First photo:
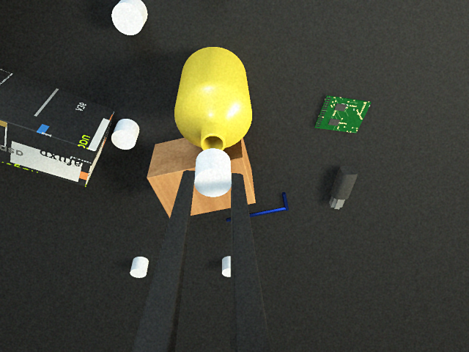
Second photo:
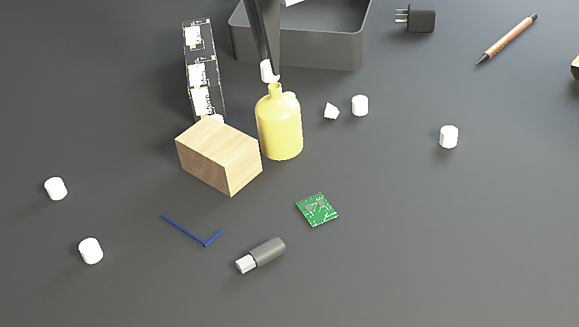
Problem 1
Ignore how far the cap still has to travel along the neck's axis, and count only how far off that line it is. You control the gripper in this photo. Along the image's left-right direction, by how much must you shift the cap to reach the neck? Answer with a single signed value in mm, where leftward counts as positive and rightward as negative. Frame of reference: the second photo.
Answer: -3.1 mm

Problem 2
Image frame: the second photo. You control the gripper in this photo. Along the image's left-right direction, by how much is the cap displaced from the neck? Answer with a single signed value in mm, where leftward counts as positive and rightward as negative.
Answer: +3.1 mm

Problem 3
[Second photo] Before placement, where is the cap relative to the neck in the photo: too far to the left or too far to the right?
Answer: It's too far to the left.

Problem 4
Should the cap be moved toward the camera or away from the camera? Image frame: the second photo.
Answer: away from the camera

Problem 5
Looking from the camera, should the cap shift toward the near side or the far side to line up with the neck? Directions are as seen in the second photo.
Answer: Far side
